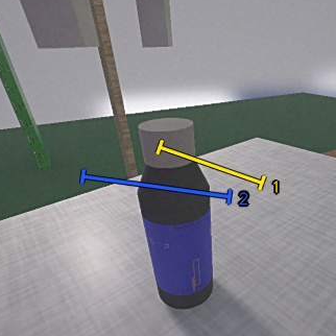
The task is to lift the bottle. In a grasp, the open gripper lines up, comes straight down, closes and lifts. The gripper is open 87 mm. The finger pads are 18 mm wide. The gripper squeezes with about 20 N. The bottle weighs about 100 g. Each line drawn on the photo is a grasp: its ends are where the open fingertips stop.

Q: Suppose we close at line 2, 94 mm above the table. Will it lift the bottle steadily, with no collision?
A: No
